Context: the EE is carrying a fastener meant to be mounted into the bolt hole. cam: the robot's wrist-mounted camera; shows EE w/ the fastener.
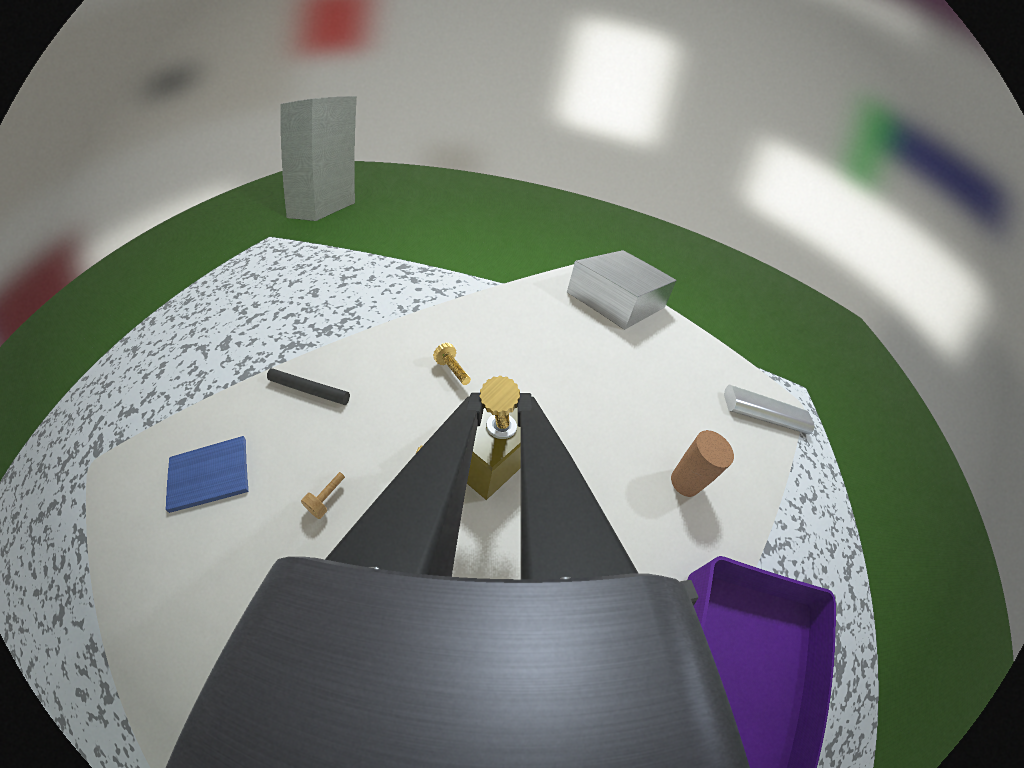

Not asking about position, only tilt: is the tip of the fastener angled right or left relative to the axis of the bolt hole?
Right

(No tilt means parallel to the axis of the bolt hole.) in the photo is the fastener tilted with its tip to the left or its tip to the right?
right

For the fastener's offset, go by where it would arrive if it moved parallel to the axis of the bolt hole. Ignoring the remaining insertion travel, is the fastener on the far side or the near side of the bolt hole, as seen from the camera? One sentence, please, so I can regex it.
It is on the near side.

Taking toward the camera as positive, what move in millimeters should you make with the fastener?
-1.9 mm

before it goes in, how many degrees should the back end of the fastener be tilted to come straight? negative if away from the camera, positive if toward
-20°

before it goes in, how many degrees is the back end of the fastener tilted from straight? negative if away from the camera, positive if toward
+20°
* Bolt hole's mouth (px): [501, 424]
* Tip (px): [502, 423]
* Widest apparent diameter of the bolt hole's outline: 16 px
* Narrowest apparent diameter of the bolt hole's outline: 12 px
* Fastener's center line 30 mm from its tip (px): [500, 400]
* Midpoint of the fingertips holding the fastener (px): [500, 399]
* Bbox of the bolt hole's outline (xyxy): [493, 418, 509, 430]
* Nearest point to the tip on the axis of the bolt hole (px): [502, 420]
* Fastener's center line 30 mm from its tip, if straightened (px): [510, 385]
